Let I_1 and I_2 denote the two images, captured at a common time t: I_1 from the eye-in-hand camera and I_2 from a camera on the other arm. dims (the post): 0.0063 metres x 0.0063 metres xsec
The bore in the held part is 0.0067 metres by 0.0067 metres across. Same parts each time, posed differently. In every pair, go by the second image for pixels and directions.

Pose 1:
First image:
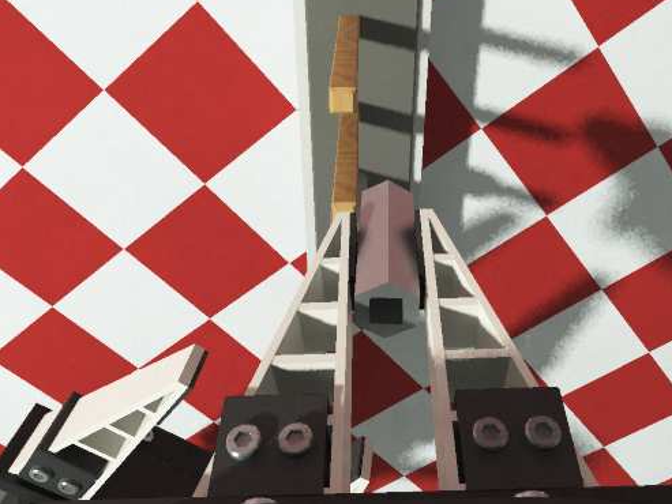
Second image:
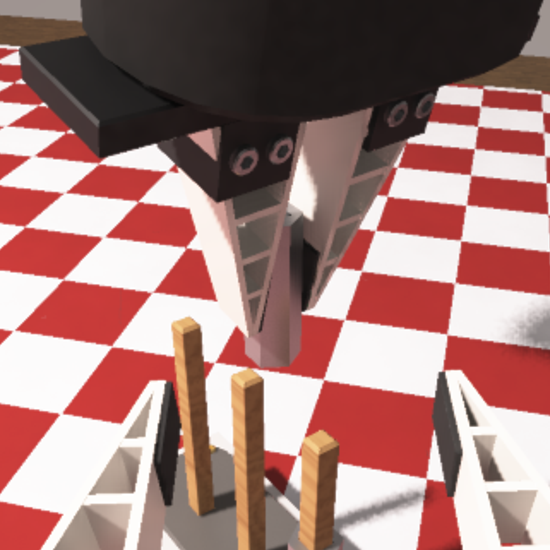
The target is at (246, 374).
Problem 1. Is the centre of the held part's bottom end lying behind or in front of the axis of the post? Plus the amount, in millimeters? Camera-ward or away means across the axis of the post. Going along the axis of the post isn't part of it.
8.8 mm behind

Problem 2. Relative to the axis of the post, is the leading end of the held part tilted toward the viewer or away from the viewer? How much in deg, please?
2.7° away

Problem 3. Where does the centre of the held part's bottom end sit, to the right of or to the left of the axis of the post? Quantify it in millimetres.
6.8 mm right
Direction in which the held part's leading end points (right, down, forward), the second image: [-0.01, 0.75, 0.66]

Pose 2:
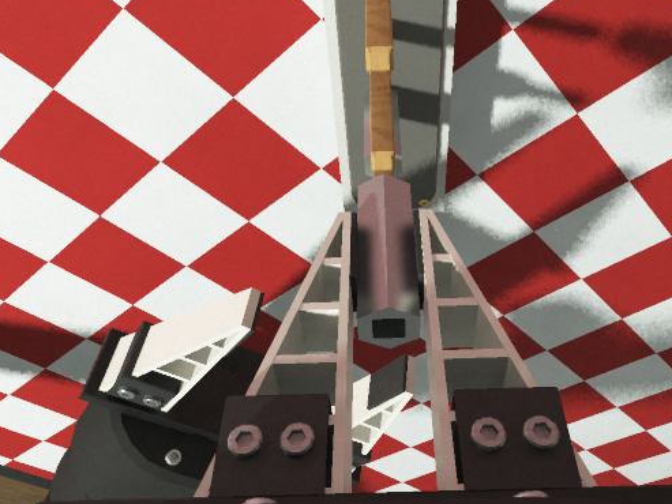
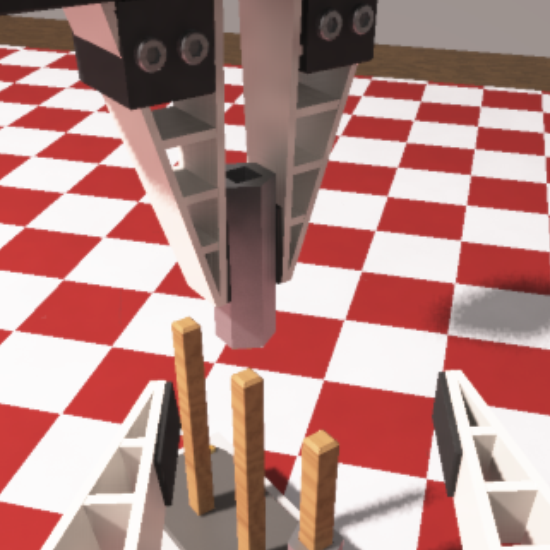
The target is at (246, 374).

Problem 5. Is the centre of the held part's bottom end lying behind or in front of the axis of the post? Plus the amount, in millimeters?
0.0 mm

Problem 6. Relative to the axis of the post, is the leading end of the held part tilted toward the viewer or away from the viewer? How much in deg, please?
0.0°

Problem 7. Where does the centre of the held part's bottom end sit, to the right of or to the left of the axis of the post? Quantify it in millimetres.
0.0 mm
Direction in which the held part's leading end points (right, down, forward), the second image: [-0.01, 0.78, 0.63]

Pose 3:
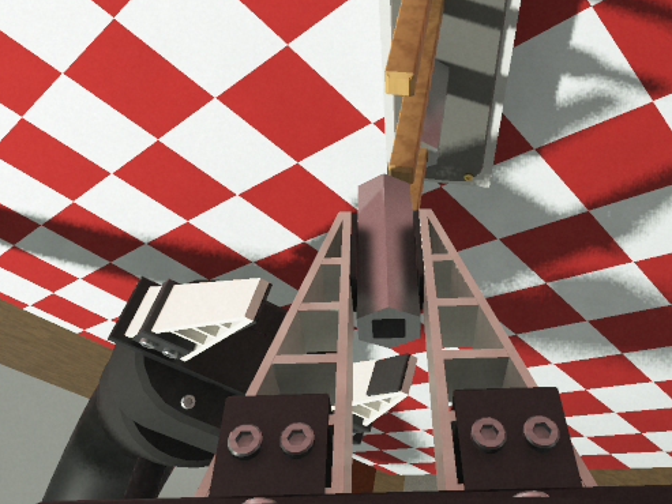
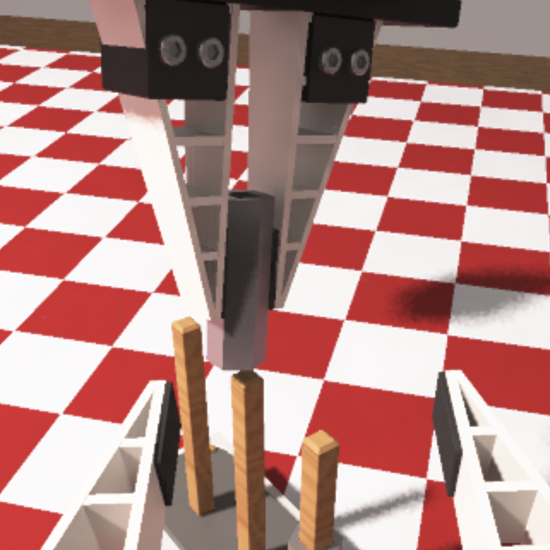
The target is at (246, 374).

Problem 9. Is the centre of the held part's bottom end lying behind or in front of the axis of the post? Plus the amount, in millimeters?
2.0 mm in front

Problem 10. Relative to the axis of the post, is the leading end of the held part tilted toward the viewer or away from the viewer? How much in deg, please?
13.5° toward

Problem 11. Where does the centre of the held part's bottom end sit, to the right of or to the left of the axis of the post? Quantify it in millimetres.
2.6 mm left
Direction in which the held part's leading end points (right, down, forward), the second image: [-0.07, 0.90, 0.42]
